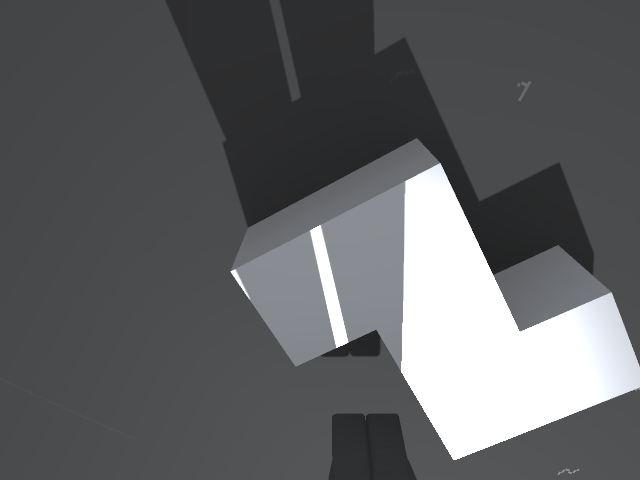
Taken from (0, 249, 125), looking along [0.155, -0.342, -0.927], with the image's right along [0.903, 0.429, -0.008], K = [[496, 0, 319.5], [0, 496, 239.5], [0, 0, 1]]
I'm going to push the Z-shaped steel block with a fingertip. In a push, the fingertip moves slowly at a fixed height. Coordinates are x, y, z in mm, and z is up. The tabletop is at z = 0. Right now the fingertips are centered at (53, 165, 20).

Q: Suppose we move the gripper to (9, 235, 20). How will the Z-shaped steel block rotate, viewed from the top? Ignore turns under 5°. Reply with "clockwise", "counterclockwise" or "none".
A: clockwise
